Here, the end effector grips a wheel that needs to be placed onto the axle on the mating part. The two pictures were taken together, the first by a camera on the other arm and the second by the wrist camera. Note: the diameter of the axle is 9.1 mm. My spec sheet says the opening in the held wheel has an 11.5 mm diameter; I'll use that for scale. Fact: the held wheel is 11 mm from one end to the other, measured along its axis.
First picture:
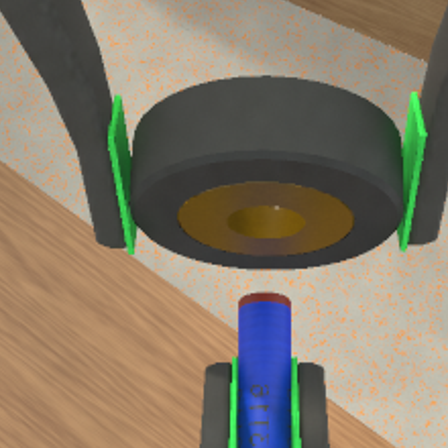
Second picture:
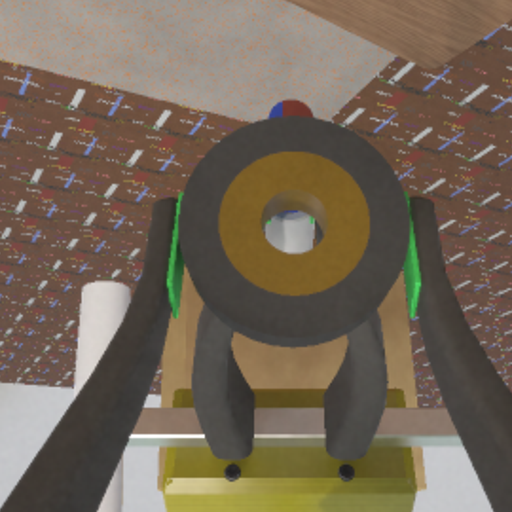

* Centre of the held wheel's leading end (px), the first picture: [265, 223]
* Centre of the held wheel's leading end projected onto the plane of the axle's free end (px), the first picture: [265, 237]
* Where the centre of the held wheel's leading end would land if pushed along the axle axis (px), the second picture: [292, 243]
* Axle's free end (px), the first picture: [264, 301]

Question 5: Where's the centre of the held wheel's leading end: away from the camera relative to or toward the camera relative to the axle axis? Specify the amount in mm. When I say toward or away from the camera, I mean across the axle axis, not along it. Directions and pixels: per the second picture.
Toward, 26 mm

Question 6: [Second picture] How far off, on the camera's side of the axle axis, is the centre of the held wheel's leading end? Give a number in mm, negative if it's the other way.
26
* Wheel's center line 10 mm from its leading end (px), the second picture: [294, 223]
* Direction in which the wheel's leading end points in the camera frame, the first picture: [-0.02, 0.97, -0.25]

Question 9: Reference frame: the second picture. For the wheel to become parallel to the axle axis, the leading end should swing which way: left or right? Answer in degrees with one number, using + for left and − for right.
-1
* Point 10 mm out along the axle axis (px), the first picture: [264, 249]

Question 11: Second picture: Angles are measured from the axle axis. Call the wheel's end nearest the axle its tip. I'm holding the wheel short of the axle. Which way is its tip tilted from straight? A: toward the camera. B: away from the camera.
B
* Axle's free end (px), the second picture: [291, 119]
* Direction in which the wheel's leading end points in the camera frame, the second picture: [-0.02, 0.34, 0.94]
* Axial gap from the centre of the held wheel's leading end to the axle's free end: 2 mm
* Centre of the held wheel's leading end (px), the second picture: [292, 239]

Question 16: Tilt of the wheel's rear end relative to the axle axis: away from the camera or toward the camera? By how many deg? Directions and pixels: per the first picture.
Toward, 2°

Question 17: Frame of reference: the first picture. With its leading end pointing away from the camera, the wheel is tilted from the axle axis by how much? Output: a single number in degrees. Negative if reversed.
2
